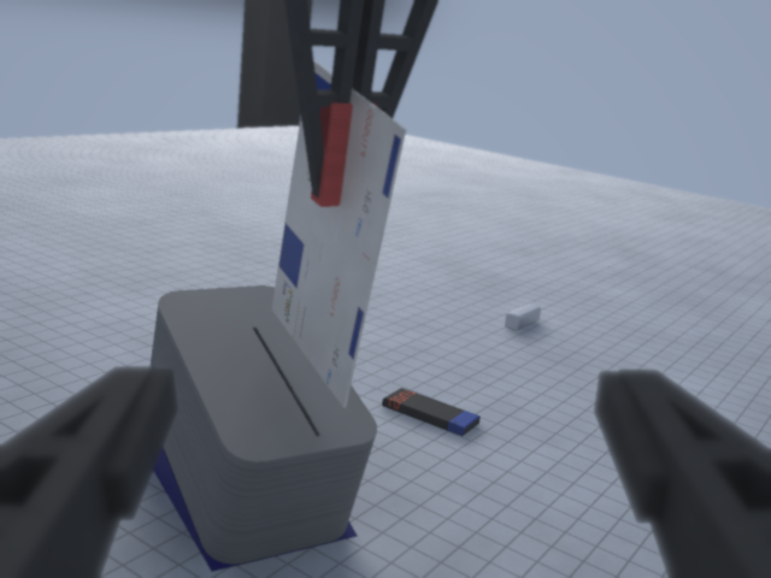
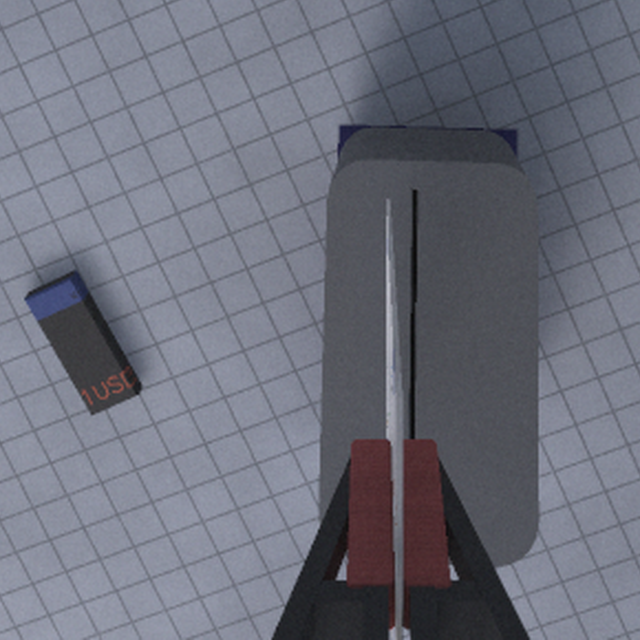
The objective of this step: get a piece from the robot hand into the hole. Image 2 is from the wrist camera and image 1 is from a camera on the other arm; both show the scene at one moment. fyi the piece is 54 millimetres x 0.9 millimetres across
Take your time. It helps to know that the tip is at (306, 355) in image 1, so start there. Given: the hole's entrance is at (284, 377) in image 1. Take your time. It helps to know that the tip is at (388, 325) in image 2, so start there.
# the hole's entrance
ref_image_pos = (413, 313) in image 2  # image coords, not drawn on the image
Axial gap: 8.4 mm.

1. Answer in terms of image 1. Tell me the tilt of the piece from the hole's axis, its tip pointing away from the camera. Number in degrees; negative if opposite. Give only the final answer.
-1.1
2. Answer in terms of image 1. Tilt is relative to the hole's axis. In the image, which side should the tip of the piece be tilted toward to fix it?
Left
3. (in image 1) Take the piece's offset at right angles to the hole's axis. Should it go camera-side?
Yes.
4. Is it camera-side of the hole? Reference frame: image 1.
No.
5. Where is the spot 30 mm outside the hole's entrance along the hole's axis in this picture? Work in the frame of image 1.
(302, 299)
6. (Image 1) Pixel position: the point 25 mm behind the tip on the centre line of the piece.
(318, 287)
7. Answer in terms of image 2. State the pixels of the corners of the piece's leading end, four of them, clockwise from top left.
(385, 204), (389, 204), (390, 448), (386, 448)
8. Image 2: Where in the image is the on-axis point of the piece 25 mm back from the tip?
(390, 381)
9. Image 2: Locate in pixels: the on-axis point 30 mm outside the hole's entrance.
(415, 370)
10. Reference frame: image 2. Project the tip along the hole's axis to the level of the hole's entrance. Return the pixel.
(388, 311)
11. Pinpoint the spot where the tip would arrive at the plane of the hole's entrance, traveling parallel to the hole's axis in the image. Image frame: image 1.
(300, 376)
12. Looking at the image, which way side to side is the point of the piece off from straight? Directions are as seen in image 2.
Left
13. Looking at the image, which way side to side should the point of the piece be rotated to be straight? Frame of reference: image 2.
Right
